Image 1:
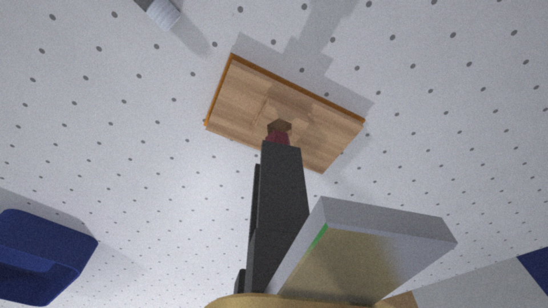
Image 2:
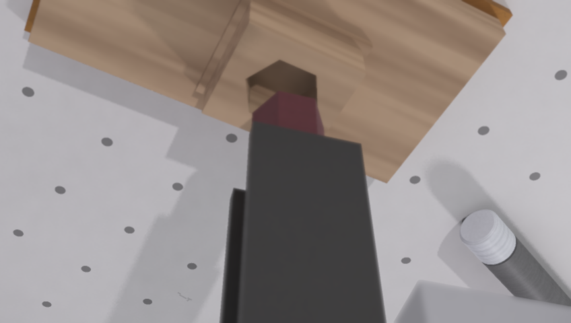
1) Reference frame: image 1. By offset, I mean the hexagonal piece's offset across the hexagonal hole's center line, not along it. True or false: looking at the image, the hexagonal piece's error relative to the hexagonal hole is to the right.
False
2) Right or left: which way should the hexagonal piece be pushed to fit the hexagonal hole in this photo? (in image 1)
It should be pushed to the right.
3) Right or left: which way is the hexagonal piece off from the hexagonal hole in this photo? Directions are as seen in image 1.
It's off to the left.
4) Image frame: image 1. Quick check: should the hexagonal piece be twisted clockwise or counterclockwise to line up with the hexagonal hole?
clockwise
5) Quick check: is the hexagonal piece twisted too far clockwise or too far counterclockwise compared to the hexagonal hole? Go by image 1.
counterclockwise
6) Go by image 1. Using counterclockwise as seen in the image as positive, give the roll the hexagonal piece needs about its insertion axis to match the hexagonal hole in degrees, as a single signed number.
-11.9
